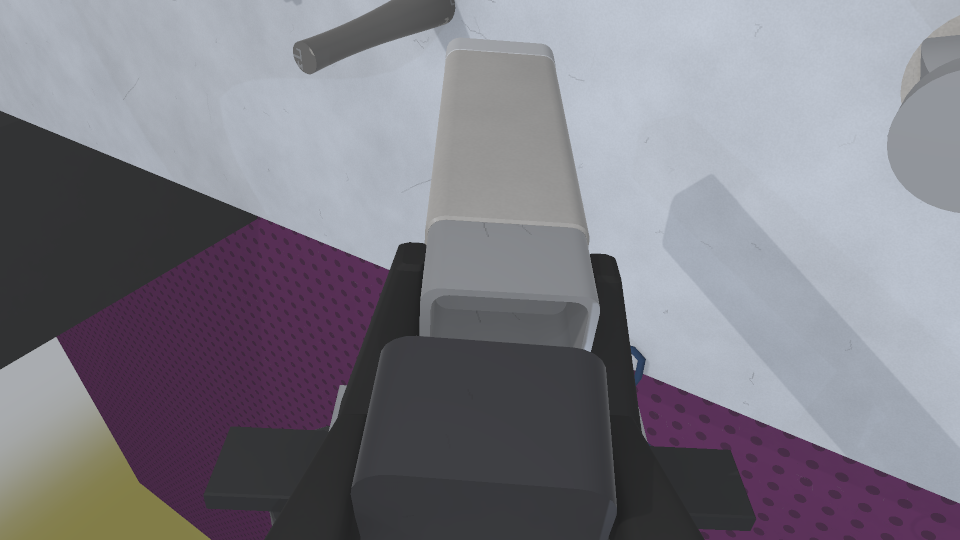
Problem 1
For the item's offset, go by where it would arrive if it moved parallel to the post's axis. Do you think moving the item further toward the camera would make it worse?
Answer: No
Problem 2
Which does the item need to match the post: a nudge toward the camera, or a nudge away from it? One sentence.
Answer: It needs a nudge toward the camera.
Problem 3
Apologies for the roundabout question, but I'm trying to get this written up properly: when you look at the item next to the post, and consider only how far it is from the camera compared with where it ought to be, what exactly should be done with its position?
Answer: Move it closer to the camera
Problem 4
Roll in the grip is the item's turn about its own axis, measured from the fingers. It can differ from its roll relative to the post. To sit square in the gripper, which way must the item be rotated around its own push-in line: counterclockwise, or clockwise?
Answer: It must be rotated counterclockwise, by 2.2 degrees.
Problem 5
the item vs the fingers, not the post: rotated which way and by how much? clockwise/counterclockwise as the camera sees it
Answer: clockwise, 2.2°
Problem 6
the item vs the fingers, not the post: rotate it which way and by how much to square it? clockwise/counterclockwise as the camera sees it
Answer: counterclockwise, 2.2°
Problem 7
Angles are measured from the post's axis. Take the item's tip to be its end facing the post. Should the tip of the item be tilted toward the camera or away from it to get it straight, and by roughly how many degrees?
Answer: Away from the camera, 5.8°
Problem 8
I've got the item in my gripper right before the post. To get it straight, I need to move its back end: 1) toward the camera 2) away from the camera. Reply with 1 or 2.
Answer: 1
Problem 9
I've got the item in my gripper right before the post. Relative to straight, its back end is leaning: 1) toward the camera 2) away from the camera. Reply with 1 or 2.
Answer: 2
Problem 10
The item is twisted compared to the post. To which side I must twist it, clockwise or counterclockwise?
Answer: Clockwise
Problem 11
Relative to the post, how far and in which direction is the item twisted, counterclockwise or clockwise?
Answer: It's twisted 1.6° counterclockwise.
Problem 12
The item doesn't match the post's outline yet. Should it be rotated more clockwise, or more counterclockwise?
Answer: It should be rotated more clockwise.
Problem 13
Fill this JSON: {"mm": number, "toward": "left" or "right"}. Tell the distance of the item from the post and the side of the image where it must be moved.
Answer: {"mm": 3.1, "toward": "right"}
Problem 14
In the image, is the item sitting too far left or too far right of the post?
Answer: Left
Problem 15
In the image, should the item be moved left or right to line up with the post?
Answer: Right
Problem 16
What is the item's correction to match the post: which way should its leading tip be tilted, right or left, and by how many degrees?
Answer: Left, 3.6 degrees
